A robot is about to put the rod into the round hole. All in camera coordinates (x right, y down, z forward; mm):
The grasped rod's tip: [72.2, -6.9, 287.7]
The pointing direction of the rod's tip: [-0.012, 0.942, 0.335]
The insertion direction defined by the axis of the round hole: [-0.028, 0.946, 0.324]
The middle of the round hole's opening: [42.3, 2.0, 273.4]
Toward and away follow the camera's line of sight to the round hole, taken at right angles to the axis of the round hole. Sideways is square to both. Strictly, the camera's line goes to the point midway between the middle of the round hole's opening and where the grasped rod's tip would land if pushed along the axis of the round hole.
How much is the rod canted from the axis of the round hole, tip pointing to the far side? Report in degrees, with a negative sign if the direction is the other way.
1
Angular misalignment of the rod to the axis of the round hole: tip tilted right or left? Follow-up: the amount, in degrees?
Right, 1°
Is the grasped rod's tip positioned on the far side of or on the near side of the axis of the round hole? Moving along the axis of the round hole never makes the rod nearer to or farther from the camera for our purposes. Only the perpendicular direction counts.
Far side
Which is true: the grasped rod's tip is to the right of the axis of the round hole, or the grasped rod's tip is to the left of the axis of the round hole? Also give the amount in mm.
Right, 25.4 mm
